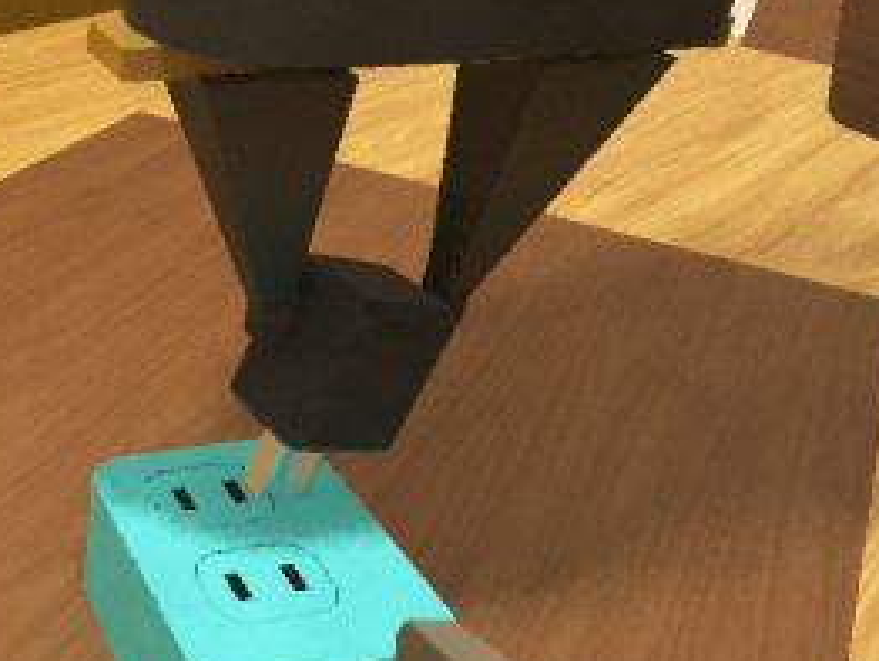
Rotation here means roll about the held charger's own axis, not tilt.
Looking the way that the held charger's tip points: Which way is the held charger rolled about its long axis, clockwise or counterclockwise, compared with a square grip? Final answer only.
Counterclockwise
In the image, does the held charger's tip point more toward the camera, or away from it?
Away
